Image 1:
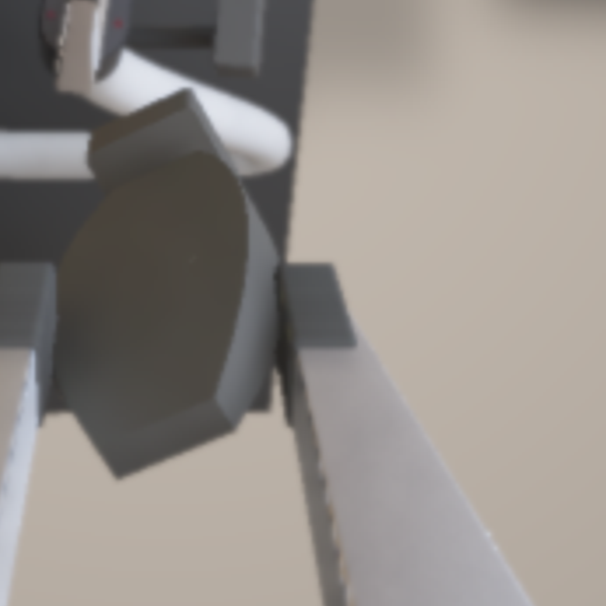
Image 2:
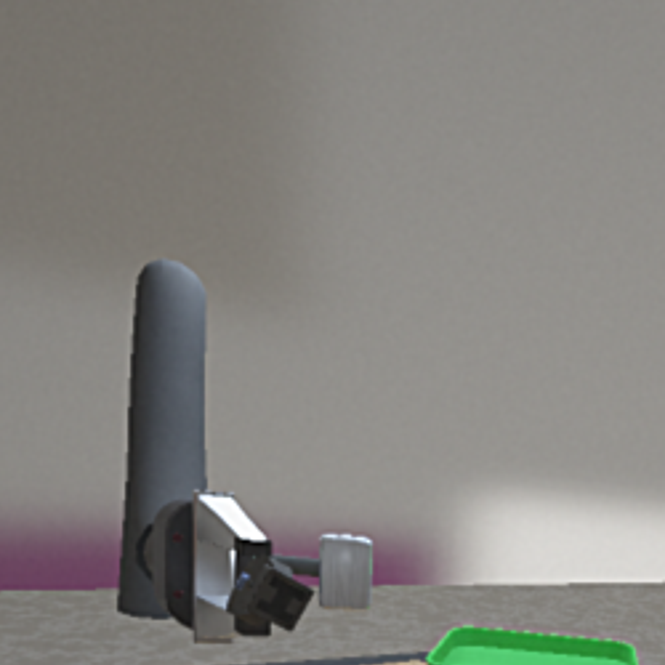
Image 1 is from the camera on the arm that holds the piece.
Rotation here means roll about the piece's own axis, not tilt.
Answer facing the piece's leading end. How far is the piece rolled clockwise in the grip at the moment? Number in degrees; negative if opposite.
27

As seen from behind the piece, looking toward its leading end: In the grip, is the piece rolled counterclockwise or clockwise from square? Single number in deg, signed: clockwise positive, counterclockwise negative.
-27

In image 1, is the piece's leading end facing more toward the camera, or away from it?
away
